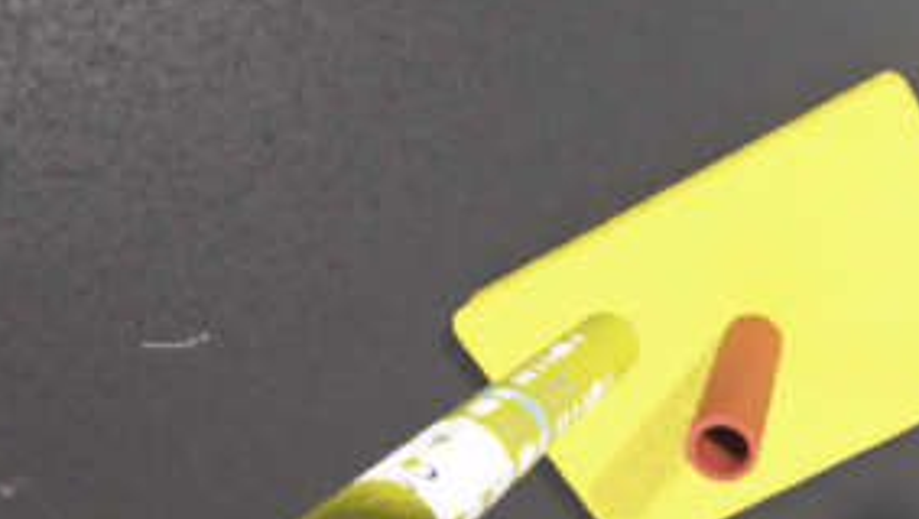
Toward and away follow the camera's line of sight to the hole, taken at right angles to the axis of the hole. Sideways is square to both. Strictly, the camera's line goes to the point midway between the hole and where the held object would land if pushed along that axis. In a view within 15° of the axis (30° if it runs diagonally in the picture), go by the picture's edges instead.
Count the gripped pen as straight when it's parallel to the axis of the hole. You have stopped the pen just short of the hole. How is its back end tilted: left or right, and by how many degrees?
Left, 6.1°

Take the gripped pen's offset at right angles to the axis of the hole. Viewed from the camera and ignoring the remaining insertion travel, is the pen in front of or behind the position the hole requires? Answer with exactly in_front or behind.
in_front

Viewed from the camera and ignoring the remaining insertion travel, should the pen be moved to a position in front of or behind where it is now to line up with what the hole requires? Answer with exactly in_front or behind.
behind

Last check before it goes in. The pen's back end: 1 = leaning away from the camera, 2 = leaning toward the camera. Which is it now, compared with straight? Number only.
2

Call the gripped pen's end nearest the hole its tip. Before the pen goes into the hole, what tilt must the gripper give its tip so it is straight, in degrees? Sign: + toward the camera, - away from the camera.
+4.8°

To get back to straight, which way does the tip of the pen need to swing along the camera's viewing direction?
Toward the camera

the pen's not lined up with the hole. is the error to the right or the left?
to the left

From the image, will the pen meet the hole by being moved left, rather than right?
No
